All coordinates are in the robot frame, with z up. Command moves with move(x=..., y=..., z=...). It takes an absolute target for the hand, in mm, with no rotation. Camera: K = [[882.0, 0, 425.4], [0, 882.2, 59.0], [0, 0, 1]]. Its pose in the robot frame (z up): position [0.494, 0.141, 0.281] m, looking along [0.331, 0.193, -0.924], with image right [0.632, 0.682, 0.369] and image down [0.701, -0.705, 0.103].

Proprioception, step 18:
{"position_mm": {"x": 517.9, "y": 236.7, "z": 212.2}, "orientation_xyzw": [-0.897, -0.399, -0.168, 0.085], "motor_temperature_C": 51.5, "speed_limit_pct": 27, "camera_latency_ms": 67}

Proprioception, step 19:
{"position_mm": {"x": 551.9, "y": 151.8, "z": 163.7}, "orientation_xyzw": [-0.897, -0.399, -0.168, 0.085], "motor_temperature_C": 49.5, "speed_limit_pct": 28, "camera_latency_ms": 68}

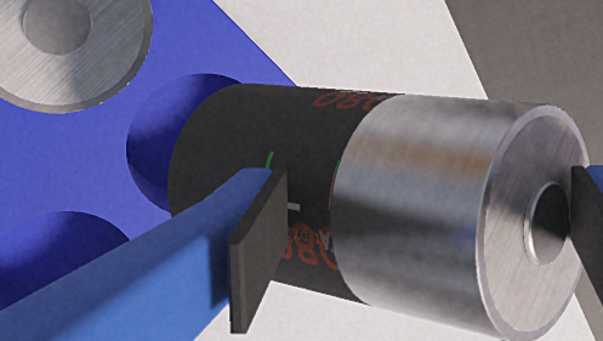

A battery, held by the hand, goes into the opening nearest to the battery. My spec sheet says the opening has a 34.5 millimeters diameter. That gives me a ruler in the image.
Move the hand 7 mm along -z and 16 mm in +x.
move(x=567.9, y=151.8, z=156.7)
